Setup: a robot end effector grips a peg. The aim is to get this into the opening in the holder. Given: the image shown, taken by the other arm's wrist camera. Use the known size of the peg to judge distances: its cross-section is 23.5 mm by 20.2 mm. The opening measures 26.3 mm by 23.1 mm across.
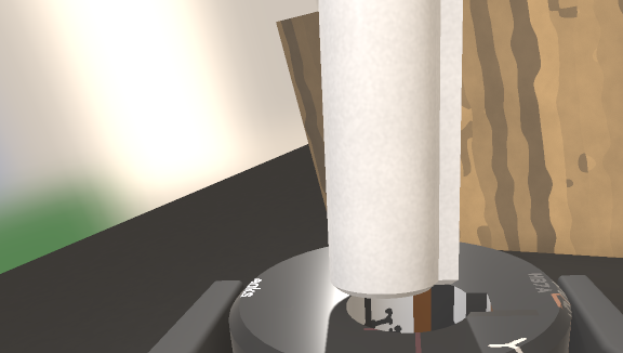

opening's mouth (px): [409, 303]
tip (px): [384, 283]
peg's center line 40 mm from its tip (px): [381, 56]
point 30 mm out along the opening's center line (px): [406, 136]
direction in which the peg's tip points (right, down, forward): [0.01, 0.97, 0.25]
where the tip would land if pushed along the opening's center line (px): [385, 297]
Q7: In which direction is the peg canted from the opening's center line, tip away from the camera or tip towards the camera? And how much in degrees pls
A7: towards, 6°
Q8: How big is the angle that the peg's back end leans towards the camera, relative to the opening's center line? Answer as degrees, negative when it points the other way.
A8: -6
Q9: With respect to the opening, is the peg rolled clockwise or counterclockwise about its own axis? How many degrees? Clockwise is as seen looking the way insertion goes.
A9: counterclockwise, 4°
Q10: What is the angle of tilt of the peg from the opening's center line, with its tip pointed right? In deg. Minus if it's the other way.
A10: -1
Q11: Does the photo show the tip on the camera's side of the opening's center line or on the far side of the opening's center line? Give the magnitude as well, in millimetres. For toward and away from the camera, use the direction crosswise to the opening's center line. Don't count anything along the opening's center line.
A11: far side, 3 mm
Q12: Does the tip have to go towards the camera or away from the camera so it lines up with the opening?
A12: towards
